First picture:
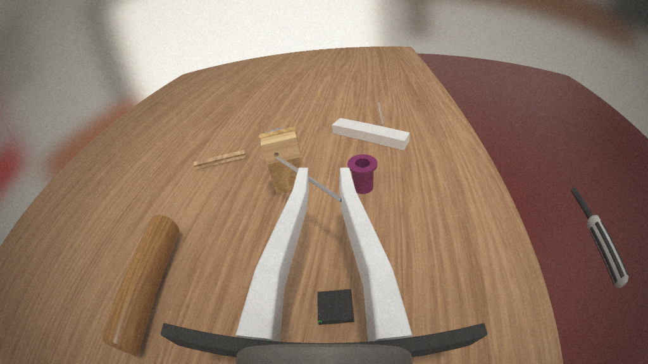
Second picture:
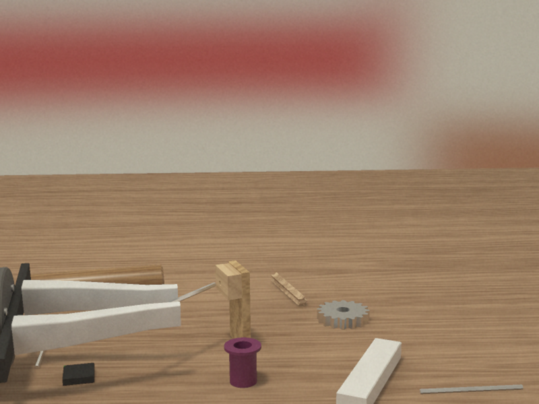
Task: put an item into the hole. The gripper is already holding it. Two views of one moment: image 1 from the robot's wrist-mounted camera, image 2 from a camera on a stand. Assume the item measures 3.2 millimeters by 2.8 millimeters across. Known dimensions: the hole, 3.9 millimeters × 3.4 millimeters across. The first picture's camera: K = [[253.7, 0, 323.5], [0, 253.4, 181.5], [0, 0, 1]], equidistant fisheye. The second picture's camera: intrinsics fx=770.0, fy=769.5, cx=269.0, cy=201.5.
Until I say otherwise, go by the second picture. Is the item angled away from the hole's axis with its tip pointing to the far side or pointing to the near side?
far side

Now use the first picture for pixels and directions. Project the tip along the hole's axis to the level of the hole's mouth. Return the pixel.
(277, 154)

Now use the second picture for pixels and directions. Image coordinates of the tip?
(214, 284)

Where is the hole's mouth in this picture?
(219, 283)

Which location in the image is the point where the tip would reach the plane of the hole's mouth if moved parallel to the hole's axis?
(220, 283)

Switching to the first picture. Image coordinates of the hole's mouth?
(276, 154)

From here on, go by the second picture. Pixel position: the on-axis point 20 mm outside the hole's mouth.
(193, 286)

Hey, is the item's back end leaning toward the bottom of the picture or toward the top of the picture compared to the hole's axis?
down

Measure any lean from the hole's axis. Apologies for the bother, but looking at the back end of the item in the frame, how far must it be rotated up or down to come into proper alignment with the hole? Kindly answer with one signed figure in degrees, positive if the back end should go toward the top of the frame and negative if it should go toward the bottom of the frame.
+11°

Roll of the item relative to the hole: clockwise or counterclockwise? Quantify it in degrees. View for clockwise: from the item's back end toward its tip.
Unclear from this view: somewhere between 21° clockwise and 36° counterclockwise. A closer look or another angle would help.

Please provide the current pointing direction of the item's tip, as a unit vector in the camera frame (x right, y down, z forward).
[0.61, -0.20, 0.76]

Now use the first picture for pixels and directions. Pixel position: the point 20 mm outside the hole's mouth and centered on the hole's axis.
(278, 169)

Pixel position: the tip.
(277, 157)

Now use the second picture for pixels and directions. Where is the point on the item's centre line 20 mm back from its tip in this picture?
(196, 292)
